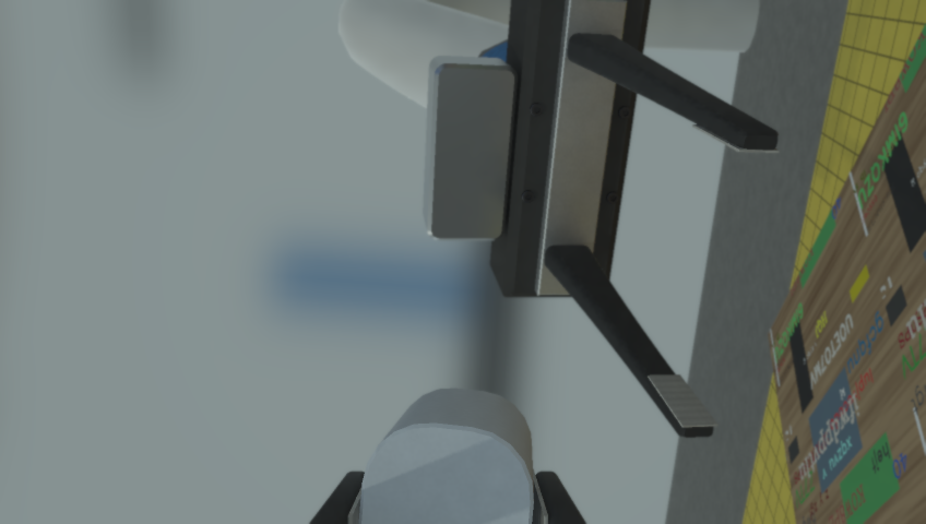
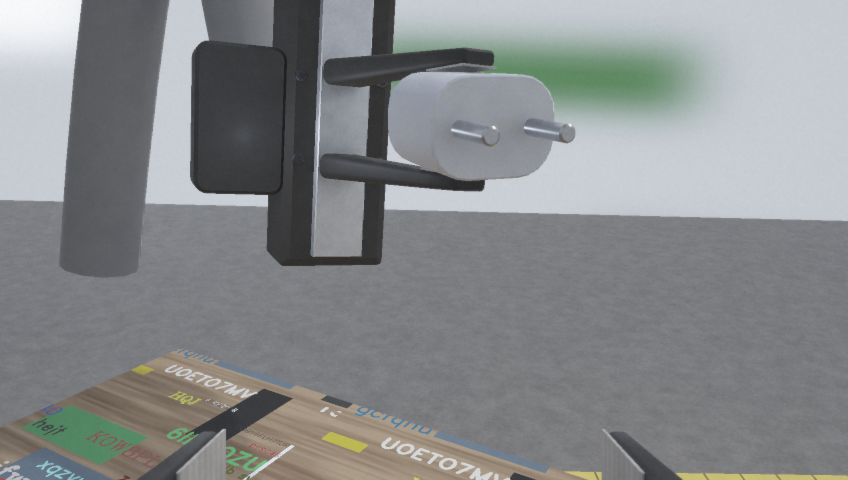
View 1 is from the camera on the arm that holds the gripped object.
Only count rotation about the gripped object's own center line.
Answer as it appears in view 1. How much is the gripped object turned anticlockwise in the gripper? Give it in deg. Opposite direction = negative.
-5

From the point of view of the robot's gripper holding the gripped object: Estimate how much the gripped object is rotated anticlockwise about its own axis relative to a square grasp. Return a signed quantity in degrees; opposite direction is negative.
-5

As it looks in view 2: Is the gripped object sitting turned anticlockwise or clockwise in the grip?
Anticlockwise

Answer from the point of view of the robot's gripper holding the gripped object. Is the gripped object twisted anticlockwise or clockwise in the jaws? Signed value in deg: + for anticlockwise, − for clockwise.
-5

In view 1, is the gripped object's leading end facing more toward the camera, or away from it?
Away
